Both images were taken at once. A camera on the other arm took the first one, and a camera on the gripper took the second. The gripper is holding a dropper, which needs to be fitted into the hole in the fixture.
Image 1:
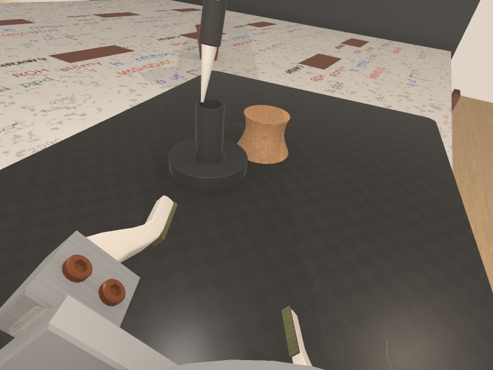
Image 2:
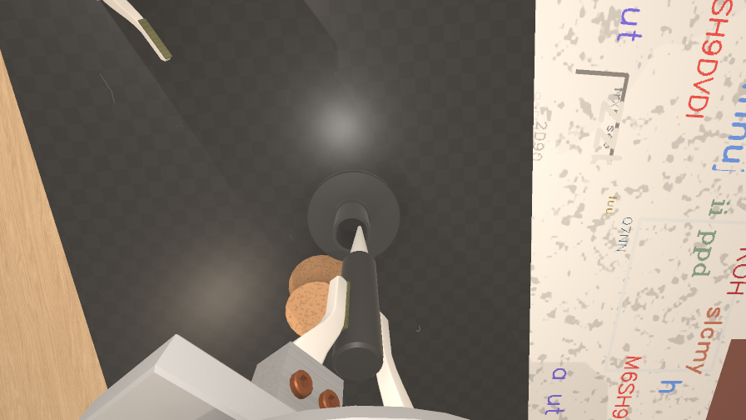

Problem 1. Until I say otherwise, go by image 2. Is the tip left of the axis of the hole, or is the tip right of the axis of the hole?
right
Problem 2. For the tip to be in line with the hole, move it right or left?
left
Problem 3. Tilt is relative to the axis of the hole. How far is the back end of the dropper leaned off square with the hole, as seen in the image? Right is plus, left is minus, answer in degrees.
-2°
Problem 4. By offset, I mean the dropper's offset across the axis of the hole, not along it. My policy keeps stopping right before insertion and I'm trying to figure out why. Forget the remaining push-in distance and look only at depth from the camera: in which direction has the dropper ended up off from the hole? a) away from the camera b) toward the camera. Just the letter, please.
b
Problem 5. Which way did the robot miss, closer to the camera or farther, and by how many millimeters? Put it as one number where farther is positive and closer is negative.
-4.0 mm
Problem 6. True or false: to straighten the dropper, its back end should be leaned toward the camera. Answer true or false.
true
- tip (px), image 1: [202, 102]
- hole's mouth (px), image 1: [210, 103]
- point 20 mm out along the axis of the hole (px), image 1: [210, 76]
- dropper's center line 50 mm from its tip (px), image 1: [211, 27]
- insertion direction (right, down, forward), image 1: [-0.09, 0.80, 0.60]
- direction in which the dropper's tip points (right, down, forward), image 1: [-0.20, 0.86, 0.47]
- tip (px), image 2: [359, 227]
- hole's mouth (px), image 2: [351, 234]
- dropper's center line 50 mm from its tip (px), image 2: [358, 278]
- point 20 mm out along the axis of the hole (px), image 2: [351, 244]
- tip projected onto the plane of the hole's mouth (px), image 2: [359, 226]
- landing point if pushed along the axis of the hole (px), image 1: [202, 103]
